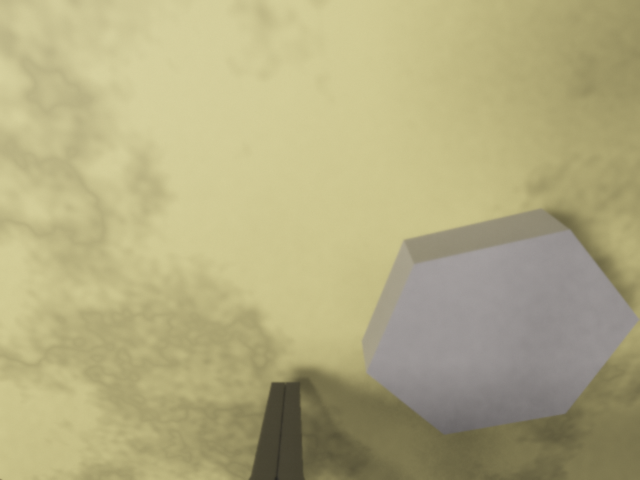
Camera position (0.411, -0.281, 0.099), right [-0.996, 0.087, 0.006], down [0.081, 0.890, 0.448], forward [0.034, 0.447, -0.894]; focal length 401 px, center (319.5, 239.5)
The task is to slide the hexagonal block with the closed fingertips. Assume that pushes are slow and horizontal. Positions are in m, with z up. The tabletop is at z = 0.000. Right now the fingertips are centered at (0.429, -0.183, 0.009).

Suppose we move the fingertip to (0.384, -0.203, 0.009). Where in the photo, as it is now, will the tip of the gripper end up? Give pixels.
(435, 335)

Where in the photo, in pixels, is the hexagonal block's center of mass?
(488, 331)

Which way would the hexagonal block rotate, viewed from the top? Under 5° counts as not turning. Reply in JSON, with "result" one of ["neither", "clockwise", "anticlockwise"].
{"result": "clockwise"}
